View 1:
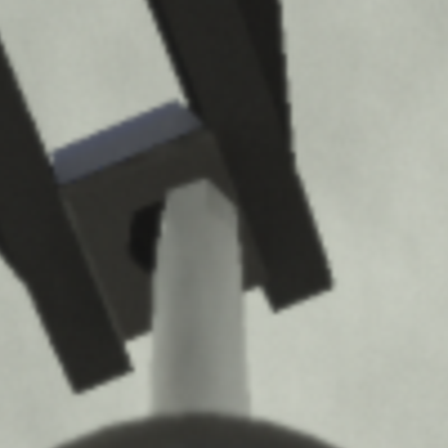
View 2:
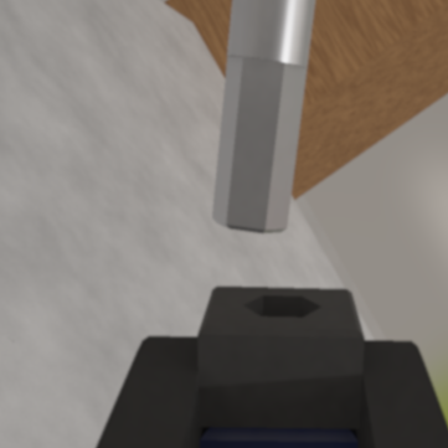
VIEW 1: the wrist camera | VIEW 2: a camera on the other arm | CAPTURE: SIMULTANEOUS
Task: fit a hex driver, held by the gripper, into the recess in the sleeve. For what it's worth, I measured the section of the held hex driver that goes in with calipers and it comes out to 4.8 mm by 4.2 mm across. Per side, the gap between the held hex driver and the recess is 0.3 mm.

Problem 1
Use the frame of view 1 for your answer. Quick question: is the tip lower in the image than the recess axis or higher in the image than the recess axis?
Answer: Higher

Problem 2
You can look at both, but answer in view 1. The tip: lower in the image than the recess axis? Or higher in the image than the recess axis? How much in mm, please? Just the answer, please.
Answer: Higher, 1.8 mm

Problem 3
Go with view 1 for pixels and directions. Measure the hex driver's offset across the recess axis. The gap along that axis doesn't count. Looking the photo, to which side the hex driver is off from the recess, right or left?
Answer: Right

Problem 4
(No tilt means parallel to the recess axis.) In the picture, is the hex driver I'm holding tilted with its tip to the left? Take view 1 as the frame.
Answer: No

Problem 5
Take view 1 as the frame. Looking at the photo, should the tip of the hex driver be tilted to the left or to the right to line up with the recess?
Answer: To the left.

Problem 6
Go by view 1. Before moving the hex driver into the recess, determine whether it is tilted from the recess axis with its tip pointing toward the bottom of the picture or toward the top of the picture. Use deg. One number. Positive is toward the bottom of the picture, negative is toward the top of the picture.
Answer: -6

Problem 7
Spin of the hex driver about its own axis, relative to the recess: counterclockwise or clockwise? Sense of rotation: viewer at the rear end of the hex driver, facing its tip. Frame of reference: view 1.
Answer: Clockwise

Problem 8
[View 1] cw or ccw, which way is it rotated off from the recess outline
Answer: cw

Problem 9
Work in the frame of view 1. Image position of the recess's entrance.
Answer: [166, 240]

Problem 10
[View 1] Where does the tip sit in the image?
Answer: [198, 218]

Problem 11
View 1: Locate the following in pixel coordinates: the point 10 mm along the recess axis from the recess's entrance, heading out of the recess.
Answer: [175, 257]

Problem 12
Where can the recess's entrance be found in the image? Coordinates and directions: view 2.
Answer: [282, 305]

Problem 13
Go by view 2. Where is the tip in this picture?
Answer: [249, 227]

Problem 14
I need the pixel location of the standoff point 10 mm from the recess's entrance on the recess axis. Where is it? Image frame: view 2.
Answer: [285, 155]

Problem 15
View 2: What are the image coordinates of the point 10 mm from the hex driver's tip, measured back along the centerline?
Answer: [267, 62]

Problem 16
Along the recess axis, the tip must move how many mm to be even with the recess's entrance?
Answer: 5.5 mm

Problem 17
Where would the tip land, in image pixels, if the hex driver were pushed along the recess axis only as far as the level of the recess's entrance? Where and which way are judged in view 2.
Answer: [248, 310]

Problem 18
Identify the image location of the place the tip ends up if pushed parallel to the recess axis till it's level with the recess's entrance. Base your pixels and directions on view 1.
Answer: [192, 209]
